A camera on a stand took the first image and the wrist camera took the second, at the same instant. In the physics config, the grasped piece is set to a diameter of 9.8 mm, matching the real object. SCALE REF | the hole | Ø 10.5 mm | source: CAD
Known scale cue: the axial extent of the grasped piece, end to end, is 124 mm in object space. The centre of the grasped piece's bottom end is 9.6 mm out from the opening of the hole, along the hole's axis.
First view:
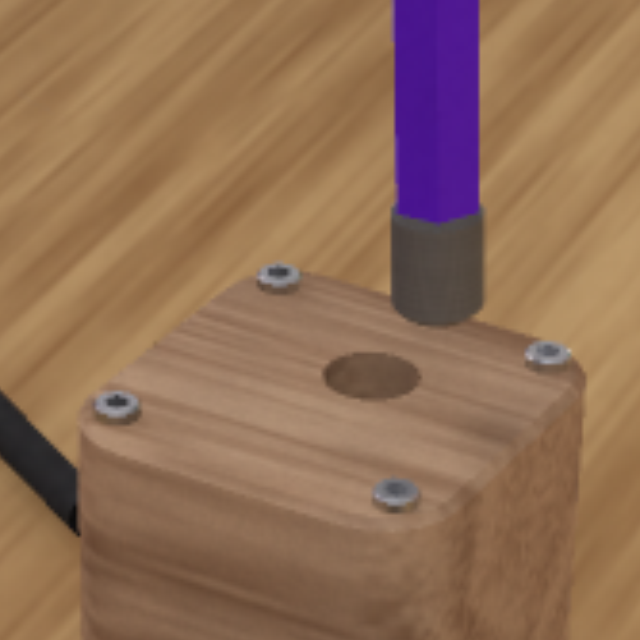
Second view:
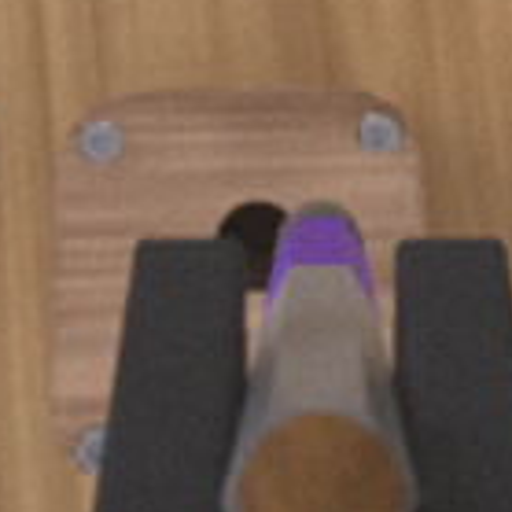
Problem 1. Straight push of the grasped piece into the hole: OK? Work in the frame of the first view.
Not yet. Swing the grasped piece's rear end 3° right, pivoting on its leading end. Move the grasped piece 6.7 mm left and 2.4 mm away from the camera. Then slide it straight in.
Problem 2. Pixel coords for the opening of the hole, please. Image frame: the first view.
[371, 375]
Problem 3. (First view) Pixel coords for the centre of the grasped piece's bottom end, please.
[437, 309]
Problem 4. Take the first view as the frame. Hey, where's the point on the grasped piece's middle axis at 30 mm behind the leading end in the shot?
[436, 43]
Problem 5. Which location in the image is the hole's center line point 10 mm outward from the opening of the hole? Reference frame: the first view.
[374, 292]
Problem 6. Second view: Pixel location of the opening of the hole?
[257, 246]
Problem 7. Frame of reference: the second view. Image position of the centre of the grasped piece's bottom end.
[320, 245]
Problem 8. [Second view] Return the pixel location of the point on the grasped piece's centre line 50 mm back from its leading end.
[320, 322]
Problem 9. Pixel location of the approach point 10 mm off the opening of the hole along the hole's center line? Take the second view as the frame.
[258, 256]
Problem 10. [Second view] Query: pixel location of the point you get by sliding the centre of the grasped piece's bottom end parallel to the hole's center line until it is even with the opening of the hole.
[316, 235]
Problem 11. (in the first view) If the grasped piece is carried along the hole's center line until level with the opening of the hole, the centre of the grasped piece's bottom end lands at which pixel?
[434, 389]
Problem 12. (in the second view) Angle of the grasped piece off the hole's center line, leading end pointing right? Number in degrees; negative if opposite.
3
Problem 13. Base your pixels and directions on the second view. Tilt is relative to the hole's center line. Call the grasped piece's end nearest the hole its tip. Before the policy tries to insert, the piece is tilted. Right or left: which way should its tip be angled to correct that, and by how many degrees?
Left, 3 degrees
